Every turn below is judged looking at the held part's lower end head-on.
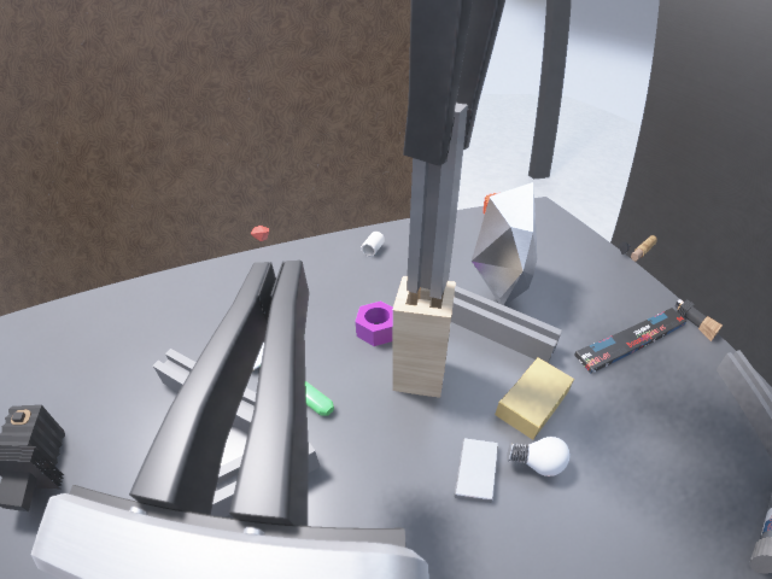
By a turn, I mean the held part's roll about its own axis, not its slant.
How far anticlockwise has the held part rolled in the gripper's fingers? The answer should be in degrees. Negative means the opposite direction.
-9
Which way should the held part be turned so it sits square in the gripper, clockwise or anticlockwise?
anticlockwise
